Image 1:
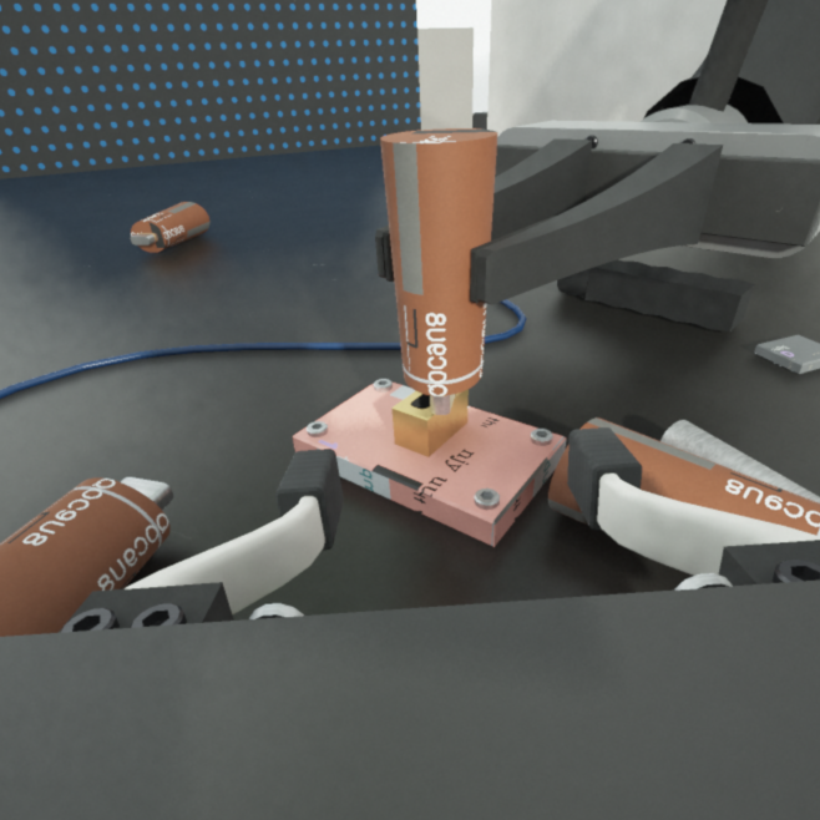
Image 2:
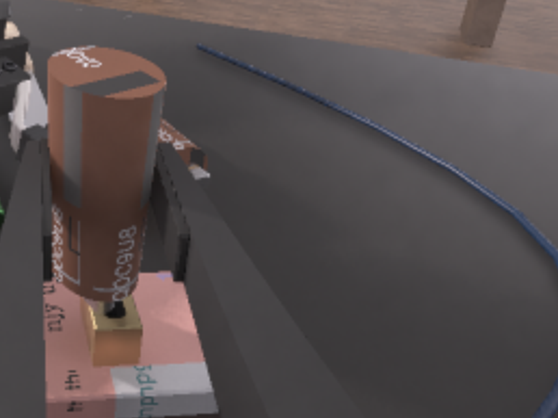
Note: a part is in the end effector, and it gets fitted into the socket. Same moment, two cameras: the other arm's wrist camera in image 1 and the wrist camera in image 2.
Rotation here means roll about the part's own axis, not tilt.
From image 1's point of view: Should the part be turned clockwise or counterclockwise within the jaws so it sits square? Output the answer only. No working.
clockwise
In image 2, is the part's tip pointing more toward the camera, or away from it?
away
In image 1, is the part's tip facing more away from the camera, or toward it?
away
